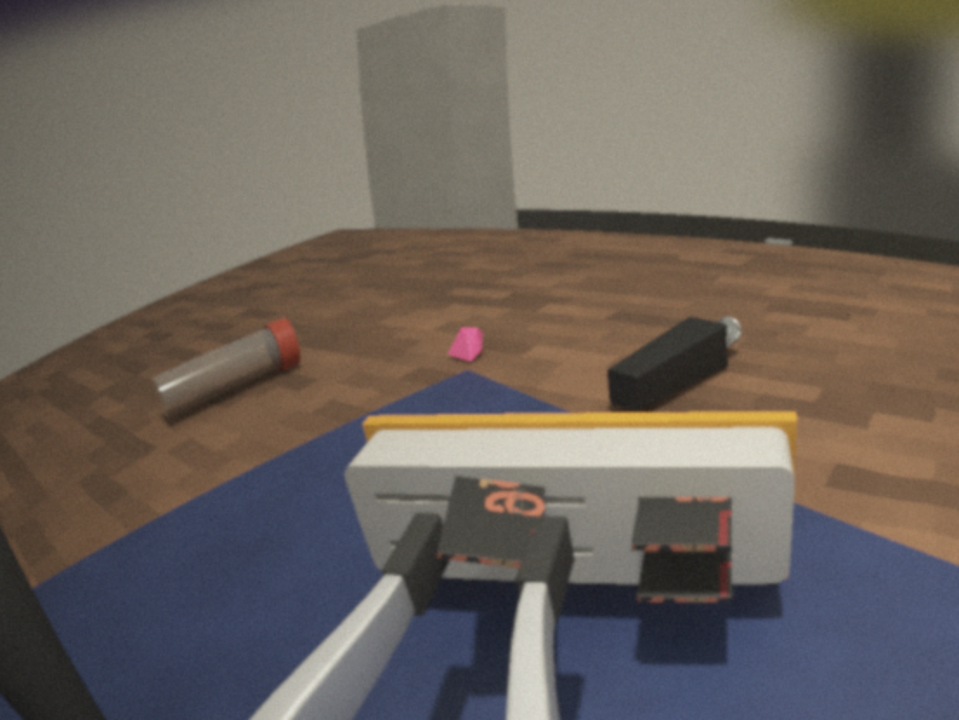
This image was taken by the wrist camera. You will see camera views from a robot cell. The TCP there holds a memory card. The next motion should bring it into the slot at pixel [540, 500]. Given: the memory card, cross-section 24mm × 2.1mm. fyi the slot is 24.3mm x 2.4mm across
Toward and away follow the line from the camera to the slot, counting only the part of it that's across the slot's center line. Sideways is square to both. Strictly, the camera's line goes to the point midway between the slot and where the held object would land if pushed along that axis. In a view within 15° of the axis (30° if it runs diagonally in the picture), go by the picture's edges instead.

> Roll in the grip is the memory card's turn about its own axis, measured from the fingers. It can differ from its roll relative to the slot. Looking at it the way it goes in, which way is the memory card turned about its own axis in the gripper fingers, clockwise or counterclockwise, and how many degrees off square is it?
15° clockwise
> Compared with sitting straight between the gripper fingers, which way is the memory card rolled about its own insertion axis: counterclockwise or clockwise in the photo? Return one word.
clockwise
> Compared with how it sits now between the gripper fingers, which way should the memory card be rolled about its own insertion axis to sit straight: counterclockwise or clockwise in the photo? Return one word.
counterclockwise
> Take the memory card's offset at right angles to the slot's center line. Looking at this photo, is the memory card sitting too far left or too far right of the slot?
It's sitting too far left.
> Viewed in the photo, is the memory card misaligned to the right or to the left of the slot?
Left
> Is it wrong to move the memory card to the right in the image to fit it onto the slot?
No
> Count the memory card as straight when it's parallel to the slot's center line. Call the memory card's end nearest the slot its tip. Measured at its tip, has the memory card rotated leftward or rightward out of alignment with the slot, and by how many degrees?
Leftward, 10°
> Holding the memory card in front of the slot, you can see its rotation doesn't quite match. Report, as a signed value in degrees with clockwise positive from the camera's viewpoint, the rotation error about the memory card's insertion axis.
+15 degrees
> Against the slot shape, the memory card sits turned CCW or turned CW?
CW
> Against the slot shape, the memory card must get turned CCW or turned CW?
CCW
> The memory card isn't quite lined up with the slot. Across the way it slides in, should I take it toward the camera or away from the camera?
away
